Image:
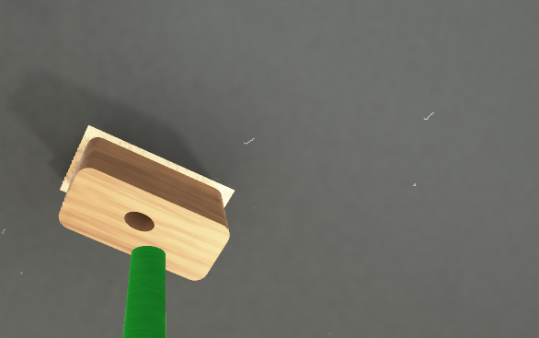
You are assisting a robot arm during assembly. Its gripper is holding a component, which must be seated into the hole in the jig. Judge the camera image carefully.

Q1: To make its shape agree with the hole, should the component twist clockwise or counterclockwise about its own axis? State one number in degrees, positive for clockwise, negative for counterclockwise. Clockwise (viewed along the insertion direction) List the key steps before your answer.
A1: Across its leading end, its midline runs from (133, 252) to (163, 254)
Matched to the hole, that would run from (134, 247) to (162, 259)
So it's rolled about 23° counterclockwise
Final answer: 23
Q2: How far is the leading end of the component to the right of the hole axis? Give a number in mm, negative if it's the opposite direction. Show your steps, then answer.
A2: Leading end at (148, 253), hole at (139, 221)
Gap along the axis ≈ 40.2 mm
Pushed straight in, it lands at (151, 198)
Its miss has a component of 10.2 px right
Scale that way ≈ 2.55 px/mm
Offset = 10.2 / 2.55 = 4.0 mm
Final answer: 4.0
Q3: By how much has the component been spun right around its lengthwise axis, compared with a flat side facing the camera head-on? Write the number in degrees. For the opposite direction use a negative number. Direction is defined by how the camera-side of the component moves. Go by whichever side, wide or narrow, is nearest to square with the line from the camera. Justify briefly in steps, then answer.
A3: Across its leading end, its midline runs from (133, 252) to (163, 254)
Square to the camera, that would run from (133, 252) to (163, 254)
So it's rolled about 0°
Final answer: 0
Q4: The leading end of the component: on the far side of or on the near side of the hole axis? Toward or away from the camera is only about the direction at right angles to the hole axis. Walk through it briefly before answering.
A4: Leading end at (148, 253), hole at (139, 221)
Gap along the axis ≈ 40.2 mm
Pushed straight in, it lands at (151, 198)
Its miss has a component of 24.2 px to the near side
Scale that way ≈ 2.26 px/mm
Offset = 24.2 / 2.26 = 10.7 mm
Final answer: near side
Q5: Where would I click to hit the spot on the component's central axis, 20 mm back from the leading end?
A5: (146, 289)
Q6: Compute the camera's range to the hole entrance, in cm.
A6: 22.3 cm
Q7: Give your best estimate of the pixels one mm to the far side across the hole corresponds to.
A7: 2.2
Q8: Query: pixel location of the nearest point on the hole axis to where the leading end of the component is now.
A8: (134, 279)
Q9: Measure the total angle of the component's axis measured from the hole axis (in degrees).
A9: 0
